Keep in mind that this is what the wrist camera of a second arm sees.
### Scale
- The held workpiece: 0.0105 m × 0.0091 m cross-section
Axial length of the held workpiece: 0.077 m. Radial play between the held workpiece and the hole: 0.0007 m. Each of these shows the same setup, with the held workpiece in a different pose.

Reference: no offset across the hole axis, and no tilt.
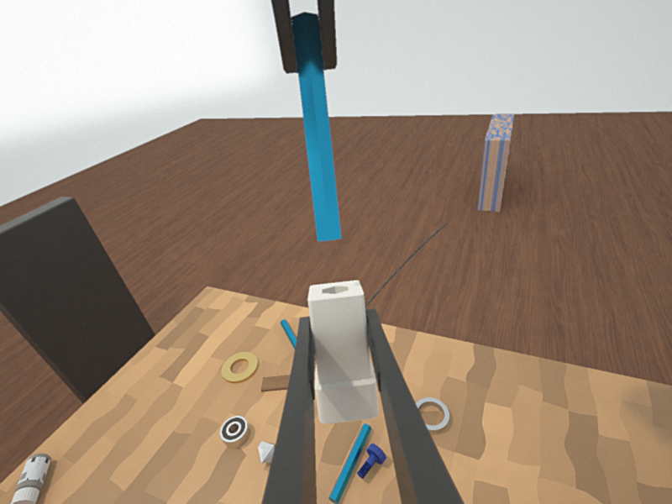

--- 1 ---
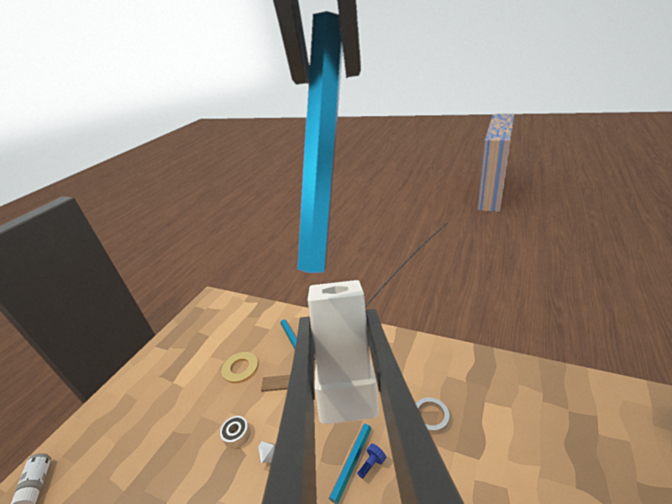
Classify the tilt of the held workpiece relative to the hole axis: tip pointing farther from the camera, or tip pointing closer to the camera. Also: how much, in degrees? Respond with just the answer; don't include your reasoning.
farther, 4 degrees
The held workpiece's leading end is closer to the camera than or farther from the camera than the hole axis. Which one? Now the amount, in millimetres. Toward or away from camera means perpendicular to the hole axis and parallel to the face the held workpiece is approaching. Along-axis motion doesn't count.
closer, 15.7 mm
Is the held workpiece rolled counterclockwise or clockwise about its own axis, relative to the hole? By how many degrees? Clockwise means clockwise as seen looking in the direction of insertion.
clockwise, 8 degrees
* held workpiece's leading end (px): (311, 268)

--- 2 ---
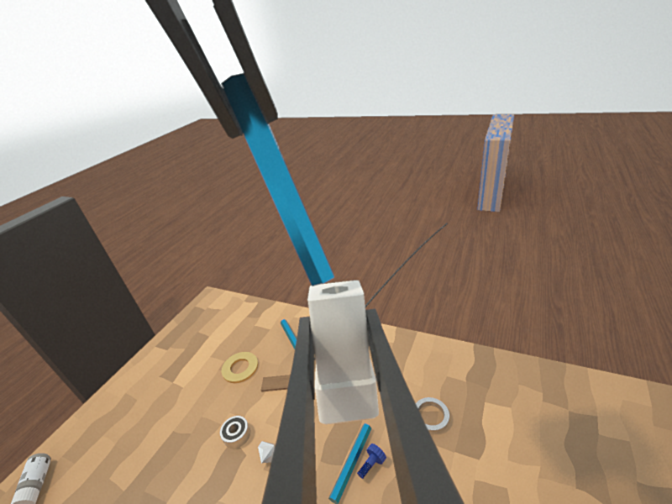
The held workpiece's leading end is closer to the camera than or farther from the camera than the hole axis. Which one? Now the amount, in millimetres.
closer, 3.7 mm
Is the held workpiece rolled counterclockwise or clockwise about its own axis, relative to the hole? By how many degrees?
0 degrees
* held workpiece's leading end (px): (323, 280)

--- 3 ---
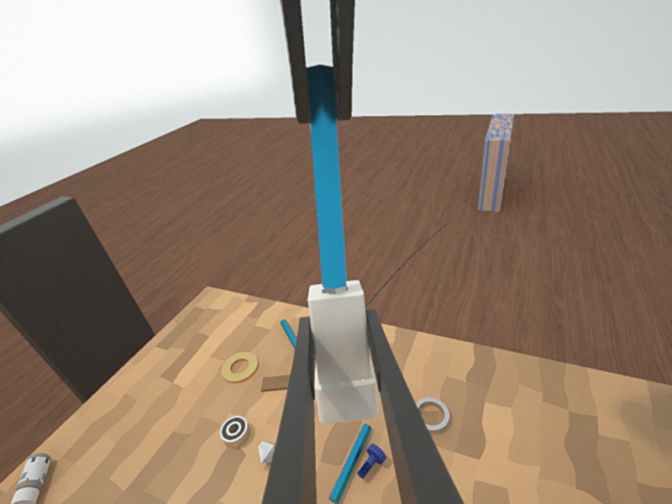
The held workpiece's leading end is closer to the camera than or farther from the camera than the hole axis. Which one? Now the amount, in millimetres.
closer, 3.5 mm
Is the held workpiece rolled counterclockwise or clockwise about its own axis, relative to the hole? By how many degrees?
counterclockwise, 5 degrees
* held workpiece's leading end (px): (334, 285)

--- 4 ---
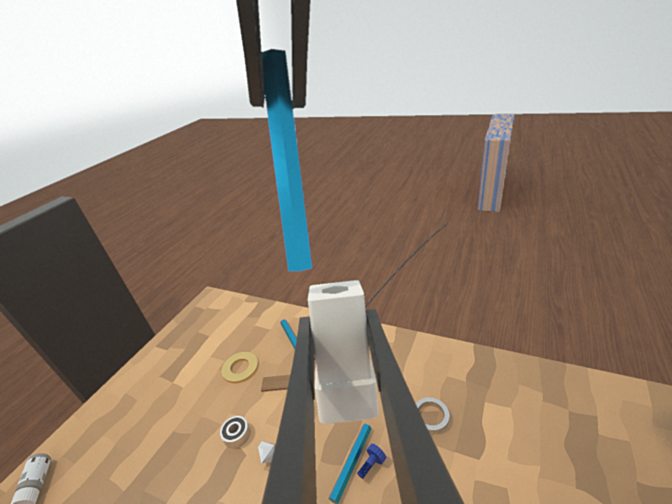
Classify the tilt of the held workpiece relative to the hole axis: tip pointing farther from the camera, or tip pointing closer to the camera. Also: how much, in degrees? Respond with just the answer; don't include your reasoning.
0 degrees
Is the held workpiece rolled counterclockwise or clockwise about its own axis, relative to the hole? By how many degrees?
counterclockwise, 1 degree
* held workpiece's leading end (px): (300, 268)

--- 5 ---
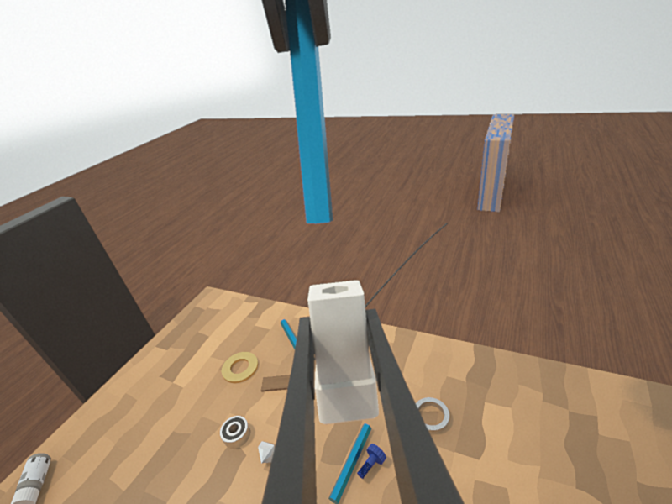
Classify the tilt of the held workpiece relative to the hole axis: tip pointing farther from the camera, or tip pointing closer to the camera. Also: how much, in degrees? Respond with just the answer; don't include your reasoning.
farther, 1 degree
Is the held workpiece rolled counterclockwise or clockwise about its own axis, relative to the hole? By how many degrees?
clockwise, 15 degrees
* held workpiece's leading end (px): (319, 222)

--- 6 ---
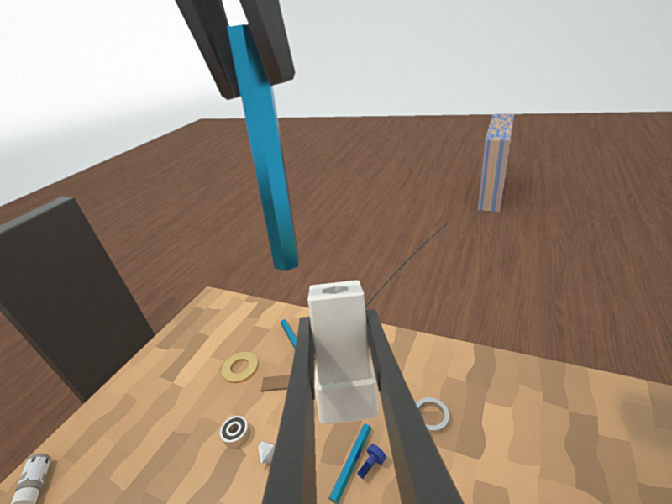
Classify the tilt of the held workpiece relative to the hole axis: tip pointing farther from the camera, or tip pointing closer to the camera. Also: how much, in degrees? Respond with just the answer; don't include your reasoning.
farther, 19 degrees
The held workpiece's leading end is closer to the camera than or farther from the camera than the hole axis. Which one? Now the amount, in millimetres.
closer, 1.2 mm
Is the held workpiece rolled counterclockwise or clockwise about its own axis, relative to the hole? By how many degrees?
clockwise, 2 degrees
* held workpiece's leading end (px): (287, 264)

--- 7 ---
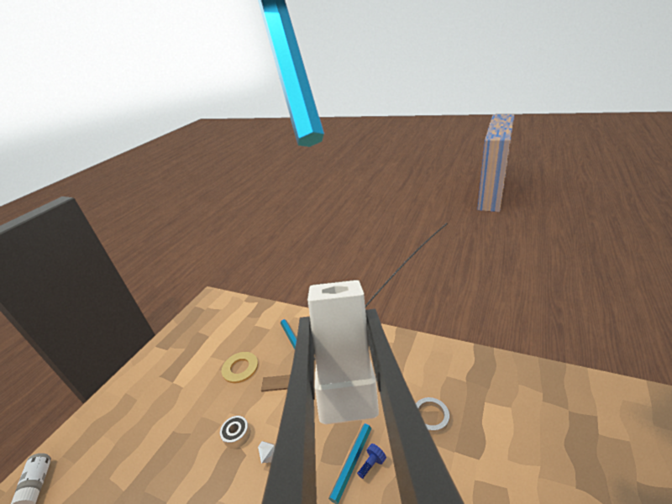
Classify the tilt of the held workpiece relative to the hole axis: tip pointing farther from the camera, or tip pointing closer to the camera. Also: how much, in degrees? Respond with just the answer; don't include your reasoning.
closer, 20 degrees
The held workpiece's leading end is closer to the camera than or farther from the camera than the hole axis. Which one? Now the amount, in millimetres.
closer, 3.9 mm
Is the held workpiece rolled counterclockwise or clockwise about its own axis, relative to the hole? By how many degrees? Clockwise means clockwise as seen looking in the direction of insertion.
counterclockwise, 12 degrees
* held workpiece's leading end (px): (310, 139)
